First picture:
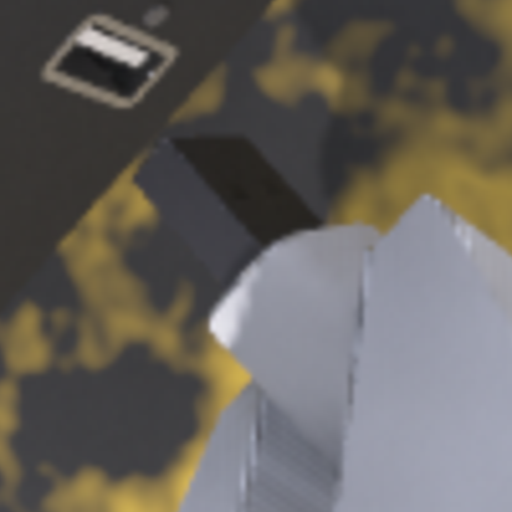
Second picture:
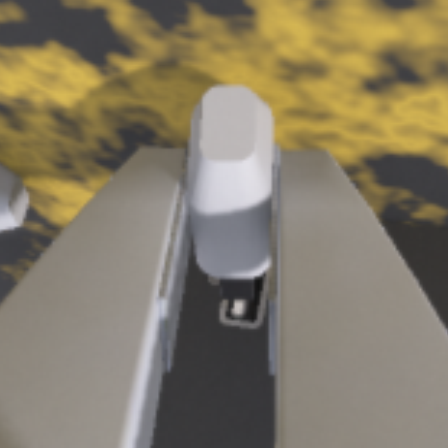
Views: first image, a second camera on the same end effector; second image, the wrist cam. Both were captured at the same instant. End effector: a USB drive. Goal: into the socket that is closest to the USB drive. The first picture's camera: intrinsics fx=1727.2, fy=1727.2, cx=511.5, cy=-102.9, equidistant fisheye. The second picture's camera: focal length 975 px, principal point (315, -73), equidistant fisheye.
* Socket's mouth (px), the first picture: (111, 62)
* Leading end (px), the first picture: (188, 155)
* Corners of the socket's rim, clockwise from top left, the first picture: (92, 22), (168, 56), (130, 100), (51, 69)
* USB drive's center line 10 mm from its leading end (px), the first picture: (272, 251)
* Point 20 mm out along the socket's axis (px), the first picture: (270, 236)
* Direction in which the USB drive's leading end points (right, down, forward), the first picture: [-0.68, -0.66, 0.32]
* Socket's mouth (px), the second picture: (247, 284)
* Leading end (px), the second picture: (238, 264)
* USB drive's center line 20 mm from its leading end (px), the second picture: (233, 191)
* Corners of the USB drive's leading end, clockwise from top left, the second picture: (224, 228), (255, 228), (253, 301), (221, 301)
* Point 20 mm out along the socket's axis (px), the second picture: (233, 230)
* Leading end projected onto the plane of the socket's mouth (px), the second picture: (246, 291)
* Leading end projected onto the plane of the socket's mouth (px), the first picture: (103, 60)
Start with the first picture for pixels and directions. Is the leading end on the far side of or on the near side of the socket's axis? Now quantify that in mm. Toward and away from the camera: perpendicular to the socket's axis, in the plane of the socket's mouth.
1 mm to the near side
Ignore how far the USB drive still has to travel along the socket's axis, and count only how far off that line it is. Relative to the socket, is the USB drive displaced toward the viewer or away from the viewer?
Toward the viewer
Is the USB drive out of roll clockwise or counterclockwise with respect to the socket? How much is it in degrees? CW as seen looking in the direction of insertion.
10° counterclockwise
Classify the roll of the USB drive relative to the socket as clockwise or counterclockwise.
Counterclockwise
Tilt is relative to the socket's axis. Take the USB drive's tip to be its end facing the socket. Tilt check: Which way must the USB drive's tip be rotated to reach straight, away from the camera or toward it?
The tip must be rotated 6° away from the camera.
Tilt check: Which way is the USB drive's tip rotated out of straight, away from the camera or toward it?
The tip is rotated 6° toward the camera.
